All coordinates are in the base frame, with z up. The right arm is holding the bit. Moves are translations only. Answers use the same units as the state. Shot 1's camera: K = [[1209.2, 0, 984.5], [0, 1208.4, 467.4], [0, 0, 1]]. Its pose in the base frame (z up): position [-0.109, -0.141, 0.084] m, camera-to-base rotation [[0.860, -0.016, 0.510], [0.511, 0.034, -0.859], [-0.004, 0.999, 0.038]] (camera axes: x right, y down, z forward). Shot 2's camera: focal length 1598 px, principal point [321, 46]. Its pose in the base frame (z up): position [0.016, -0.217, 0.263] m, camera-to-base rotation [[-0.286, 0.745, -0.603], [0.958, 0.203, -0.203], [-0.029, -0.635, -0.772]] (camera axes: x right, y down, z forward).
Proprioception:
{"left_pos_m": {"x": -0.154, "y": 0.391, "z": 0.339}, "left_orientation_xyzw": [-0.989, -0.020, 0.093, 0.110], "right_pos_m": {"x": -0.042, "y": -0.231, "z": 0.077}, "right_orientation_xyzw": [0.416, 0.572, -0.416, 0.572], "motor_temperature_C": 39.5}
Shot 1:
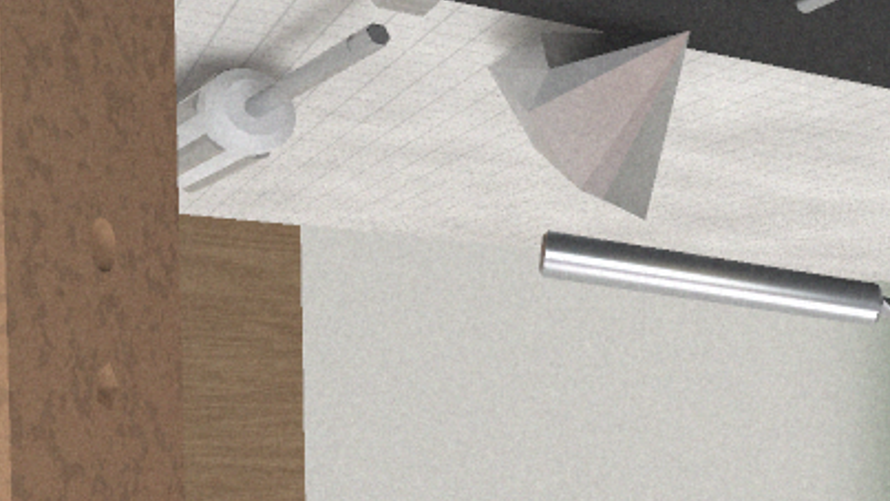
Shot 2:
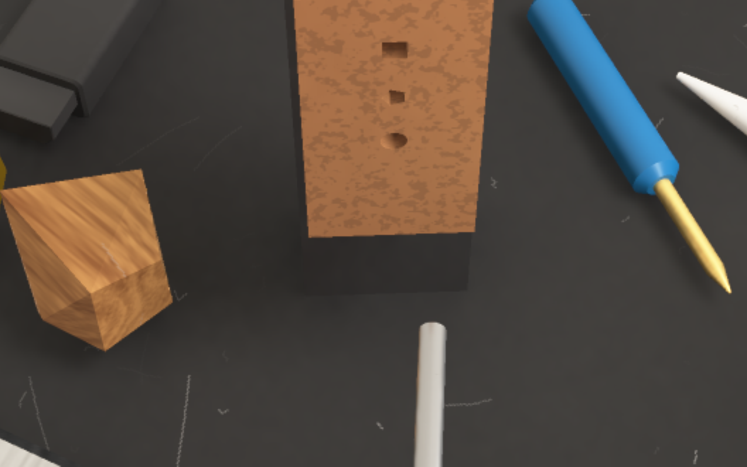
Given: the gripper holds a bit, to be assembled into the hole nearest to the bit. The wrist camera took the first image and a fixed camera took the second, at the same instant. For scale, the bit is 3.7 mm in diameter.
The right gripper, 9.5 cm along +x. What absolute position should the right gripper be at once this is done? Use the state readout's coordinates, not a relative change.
{"x": 0.053, "y": -0.231, "z": 0.077}
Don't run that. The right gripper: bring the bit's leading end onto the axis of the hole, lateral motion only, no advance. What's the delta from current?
{"x": 0.001, "y": -0.004, "z": 0.000}
